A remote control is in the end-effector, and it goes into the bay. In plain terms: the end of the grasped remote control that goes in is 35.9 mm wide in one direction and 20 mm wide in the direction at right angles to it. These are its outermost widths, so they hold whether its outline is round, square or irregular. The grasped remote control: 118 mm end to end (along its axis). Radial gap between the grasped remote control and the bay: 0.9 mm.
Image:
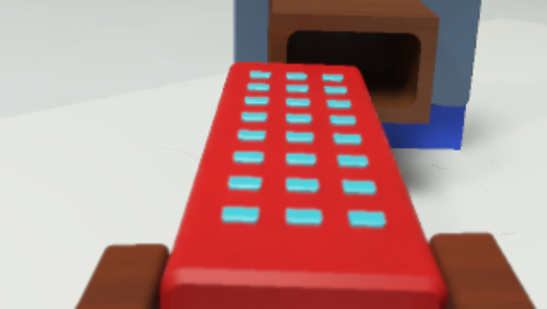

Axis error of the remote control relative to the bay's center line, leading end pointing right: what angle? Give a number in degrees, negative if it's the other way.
0
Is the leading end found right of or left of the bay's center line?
Left
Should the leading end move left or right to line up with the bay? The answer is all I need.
Right
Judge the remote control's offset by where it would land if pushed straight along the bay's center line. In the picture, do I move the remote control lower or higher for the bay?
Move it higher in the picture.
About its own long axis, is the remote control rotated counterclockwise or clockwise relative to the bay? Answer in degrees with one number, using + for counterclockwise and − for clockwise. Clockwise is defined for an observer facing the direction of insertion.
-1
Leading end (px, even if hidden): [294, 98]
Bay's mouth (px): [352, 70]
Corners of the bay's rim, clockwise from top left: [287, 29], [422, 33], [415, 108], [285, 105]
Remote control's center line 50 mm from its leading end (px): [296, 161]
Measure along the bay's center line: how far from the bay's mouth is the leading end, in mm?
Unclear when looking along the axis: about 0 to 19 mm. A side view would settle it.
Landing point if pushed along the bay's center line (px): [293, 90]
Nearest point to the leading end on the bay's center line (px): [355, 77]
